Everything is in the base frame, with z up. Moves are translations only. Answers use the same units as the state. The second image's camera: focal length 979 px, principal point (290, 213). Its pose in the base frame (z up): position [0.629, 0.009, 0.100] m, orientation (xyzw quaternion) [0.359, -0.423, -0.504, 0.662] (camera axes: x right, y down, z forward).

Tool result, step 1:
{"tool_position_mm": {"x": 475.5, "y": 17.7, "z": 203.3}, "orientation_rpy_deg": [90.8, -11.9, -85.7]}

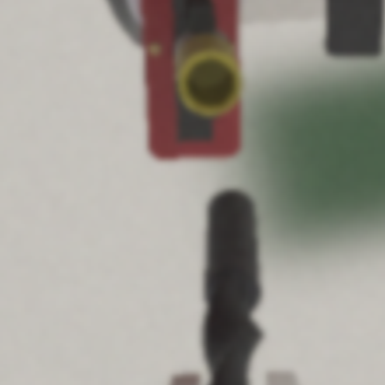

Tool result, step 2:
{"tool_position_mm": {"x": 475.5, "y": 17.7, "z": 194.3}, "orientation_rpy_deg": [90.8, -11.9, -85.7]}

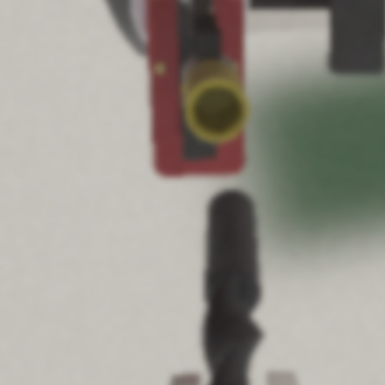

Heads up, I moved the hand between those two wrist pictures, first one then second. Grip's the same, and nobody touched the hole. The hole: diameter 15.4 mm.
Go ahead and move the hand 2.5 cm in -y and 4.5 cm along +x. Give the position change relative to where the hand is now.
{"x": 45.0, "y": -25.0, "z": 0.0}
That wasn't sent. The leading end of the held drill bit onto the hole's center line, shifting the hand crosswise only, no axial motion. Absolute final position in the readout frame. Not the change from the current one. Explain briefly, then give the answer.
Now at {"x": 475.5, "y": 17.7, "z": 194.3}
Move by {"x": -0.1, "y": -2.7, "z": -9.5}
x: 475.5 - 0.1 = 475.4
y: 17.7 - 2.7 = 15.0
z: 194.3 - 9.5 = 184.8
=> {"x": 475.4, "y": 15.0, "z": 184.8}
